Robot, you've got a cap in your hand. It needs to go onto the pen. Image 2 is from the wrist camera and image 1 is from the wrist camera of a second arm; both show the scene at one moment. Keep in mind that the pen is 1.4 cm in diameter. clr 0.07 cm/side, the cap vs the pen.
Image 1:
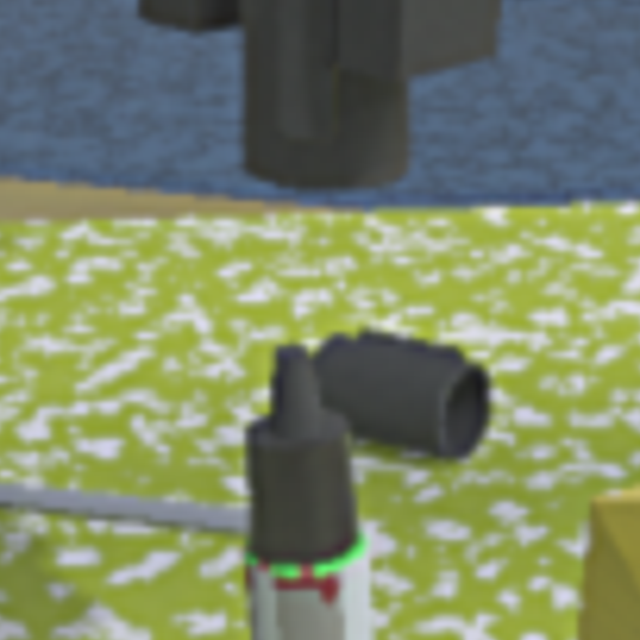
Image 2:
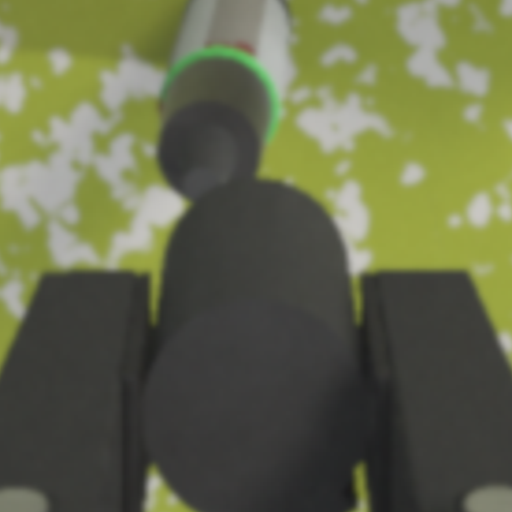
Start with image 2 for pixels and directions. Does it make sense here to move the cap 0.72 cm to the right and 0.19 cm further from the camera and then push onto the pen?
Not yet. That move goes the wrong way. Swing the cap's tail end 3° to the left and 3° further from the camera, pivoting on its leading end. Move the cap 0.72 cm to the left and 0.19 cm further from the camera. Then push it straight on.
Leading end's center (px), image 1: (326, 168)
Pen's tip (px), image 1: (290, 349)
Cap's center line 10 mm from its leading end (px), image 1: (326, 81)
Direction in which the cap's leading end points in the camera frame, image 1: [-0.02, 0.94, 0.34]
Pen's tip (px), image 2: (201, 186)
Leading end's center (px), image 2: (255, 271)
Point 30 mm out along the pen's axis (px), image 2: (175, 305)
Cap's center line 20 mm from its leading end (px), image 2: (256, 358)
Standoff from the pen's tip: 2.36 cm
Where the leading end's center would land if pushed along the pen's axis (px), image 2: (266, 182)
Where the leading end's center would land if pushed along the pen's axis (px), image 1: (338, 361)

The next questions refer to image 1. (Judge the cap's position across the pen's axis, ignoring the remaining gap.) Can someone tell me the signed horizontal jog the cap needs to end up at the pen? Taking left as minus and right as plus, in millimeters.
-5.6 mm

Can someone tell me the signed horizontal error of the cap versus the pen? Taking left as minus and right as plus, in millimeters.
+5.6 mm

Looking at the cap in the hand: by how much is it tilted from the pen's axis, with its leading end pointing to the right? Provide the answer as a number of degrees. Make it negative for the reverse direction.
-4
